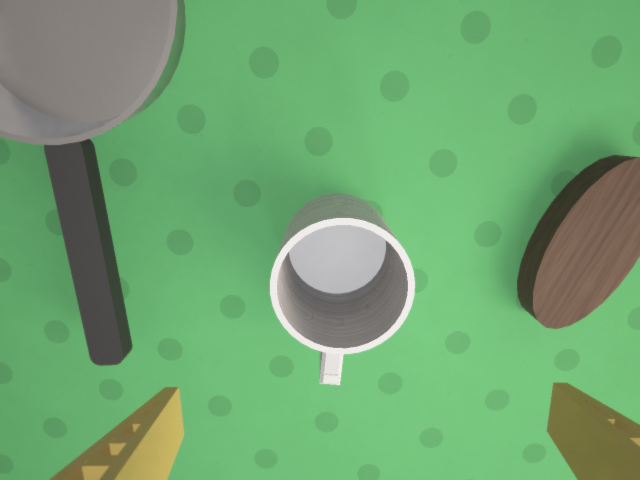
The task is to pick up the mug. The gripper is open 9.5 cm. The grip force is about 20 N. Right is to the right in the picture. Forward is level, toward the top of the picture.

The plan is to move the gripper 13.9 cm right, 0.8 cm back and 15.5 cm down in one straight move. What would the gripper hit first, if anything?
Nothing

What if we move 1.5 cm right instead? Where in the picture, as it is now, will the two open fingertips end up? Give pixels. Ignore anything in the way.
(240, 411) and (609, 407)

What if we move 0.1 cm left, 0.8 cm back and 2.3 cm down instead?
(203, 385) and (505, 382)
